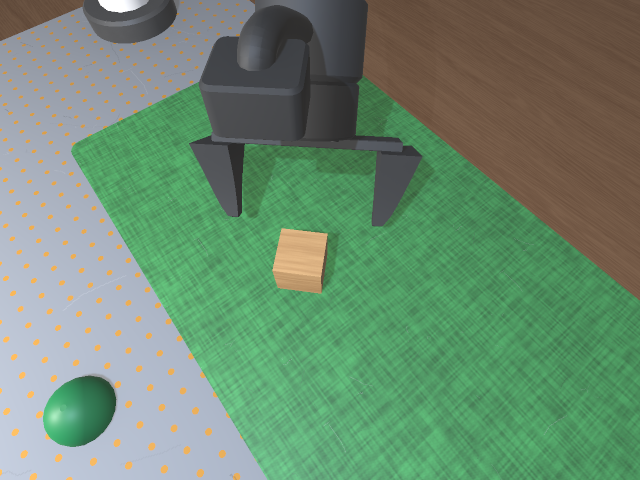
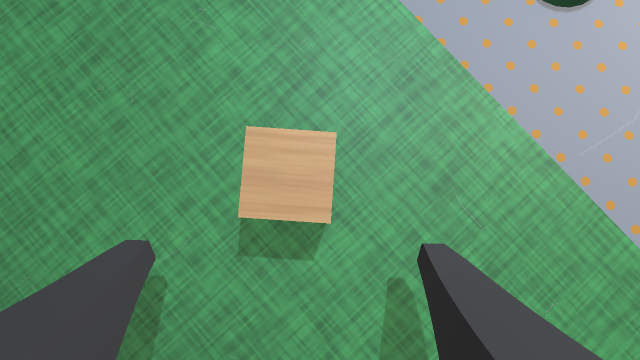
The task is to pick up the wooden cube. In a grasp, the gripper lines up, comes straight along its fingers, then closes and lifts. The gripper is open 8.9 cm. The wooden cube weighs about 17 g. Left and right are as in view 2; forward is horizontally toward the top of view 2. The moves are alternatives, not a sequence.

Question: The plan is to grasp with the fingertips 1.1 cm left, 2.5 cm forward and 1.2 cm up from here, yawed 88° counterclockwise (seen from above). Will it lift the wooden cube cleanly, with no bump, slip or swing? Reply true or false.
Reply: false

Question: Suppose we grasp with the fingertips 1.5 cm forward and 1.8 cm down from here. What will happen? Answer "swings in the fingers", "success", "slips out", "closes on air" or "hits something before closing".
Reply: success

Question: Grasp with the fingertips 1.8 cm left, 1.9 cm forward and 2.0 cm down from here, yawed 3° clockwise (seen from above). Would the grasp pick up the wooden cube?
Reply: Yes.

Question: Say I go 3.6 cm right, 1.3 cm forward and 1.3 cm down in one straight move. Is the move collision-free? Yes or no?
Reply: No

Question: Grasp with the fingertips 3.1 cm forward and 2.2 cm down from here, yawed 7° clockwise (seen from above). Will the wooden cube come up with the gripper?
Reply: Yes.

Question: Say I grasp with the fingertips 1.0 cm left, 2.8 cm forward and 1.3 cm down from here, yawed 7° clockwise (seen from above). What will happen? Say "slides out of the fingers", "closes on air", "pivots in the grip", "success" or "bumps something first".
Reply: success

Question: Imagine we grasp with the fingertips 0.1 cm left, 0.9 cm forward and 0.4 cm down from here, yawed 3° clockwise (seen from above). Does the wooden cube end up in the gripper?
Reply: Yes.

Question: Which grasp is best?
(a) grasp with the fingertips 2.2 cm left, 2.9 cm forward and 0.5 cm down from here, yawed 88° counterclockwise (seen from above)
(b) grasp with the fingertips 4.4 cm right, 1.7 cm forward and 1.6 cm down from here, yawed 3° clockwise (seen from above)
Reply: (a)

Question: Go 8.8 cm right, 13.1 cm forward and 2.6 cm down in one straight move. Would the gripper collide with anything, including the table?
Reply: Yes
